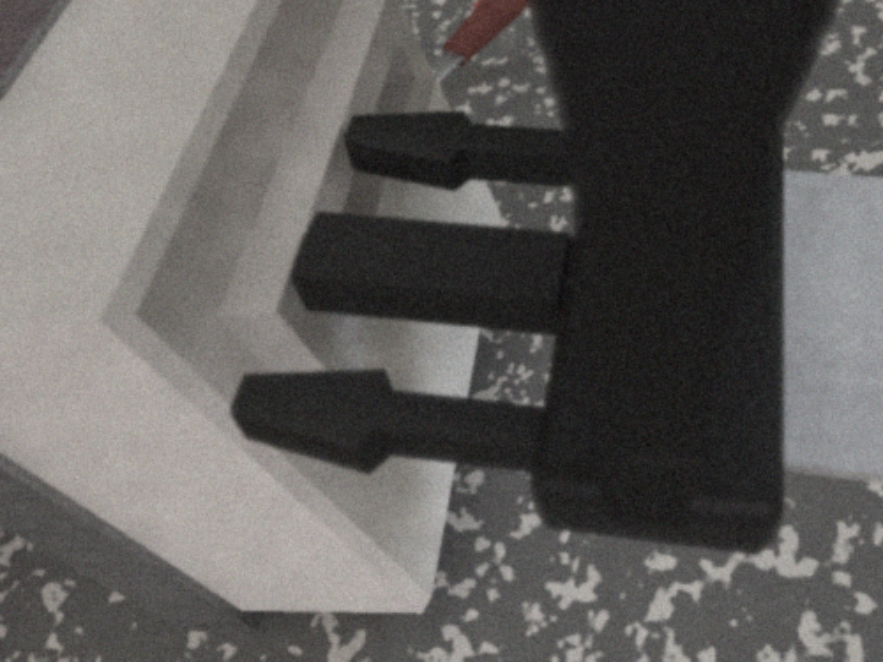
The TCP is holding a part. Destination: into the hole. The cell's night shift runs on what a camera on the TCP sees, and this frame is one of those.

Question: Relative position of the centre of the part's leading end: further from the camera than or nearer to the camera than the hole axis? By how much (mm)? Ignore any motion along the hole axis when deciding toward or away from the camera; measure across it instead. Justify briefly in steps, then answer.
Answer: Leading end at (306, 260), hole at (372, 171)
Gap along the axis ≈ 1.4 mm
Pushed straight in, it lands at (291, 261)
Its miss has a component of 90.4 px nearer to the camera
Scale that way ≈ 5.4 px/mm
Offset = 90.4 / 5.4 = 16.7 mm
Final answer: nearer, 16.7 mm

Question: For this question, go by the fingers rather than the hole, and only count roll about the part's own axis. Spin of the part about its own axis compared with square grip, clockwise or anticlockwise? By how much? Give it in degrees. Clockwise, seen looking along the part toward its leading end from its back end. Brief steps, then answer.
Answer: Across its leading end, its midline runs from (238, 427) to (358, 130)
Square in the fingers, that would run from (213, 346) to (369, 201)
So it's rolled about 30° anticlockwise
Final answer: anticlockwise, 30°

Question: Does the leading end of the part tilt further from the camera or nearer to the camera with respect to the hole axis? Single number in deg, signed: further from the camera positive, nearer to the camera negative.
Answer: -7

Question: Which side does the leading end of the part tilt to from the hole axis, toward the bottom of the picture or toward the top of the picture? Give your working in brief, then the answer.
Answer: Leading end at (306, 260)
30 mm back along its center line: (674, 293)
If it were straight, that would be at (669, 225)
The difference has a component of 72.5 px toward the bottom of the picture
At about 13.17 px/mm, that's 72.5 / 13.17 = 5.5 mm
Its back end leans asin(5.5 / 30) = 11° that way, so its leading end points toward the top of the picture
Final answer: up

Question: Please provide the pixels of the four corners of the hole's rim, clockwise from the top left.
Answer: (398, 39), (416, 75), (340, 332), (314, 298)

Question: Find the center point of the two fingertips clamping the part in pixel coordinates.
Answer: (661, 355)

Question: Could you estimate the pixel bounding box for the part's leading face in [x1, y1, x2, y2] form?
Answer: [228, 111, 364, 442]

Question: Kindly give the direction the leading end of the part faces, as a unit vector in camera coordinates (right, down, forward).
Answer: [-0.99, -0.08, 0.13]

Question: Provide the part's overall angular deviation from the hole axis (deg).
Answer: 13°
